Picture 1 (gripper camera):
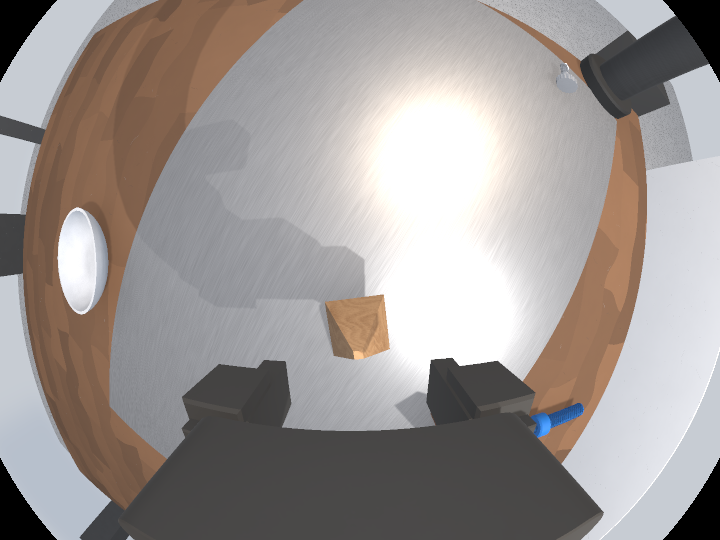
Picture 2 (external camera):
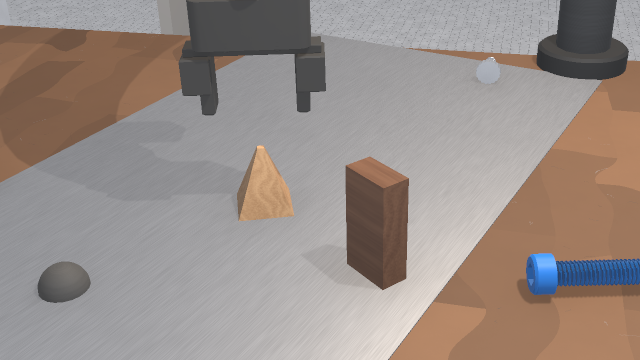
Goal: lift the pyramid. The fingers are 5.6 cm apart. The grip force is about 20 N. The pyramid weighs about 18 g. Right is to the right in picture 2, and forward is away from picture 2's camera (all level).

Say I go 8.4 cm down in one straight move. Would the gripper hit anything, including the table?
Yes
